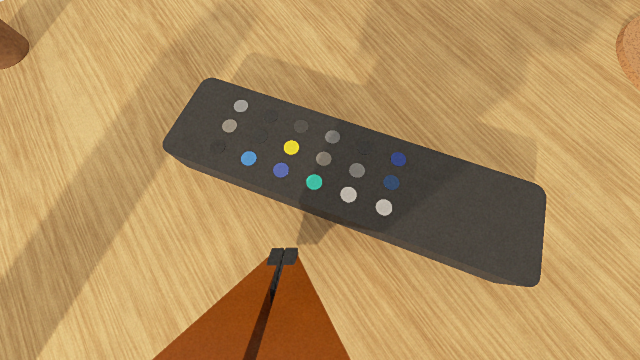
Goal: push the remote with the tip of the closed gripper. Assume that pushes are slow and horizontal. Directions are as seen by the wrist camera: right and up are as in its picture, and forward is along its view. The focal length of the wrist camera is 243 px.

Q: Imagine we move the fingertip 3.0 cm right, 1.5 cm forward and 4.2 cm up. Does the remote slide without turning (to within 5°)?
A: Yes

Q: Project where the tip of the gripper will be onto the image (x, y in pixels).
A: (352, 165)

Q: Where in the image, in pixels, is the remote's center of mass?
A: (346, 174)

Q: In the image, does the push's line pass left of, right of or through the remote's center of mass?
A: Through it

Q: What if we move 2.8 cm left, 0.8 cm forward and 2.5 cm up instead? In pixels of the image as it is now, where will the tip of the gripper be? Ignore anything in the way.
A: (225, 202)
